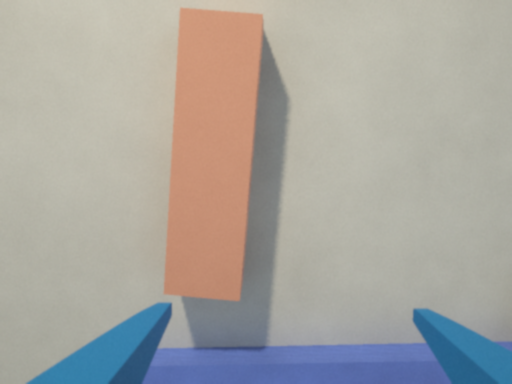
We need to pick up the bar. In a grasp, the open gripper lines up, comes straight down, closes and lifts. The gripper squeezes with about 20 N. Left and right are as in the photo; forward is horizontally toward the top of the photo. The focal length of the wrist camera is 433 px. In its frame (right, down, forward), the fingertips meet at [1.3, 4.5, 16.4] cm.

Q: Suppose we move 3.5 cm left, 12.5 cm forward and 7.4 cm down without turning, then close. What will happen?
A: It's held firmly, and lifts cleanly.

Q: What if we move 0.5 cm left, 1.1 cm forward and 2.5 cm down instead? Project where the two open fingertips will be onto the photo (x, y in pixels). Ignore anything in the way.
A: [172, 262] and [383, 266]

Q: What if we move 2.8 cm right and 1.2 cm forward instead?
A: [245, 278] and [490, 284]

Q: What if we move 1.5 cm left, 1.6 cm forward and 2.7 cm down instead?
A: [150, 248] and [359, 252]

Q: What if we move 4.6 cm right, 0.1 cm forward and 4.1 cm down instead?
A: [289, 273] and [484, 277]

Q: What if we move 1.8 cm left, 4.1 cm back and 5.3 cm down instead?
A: [162, 343] and [340, 347]

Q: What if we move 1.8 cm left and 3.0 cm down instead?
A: [146, 281] and [349, 286]
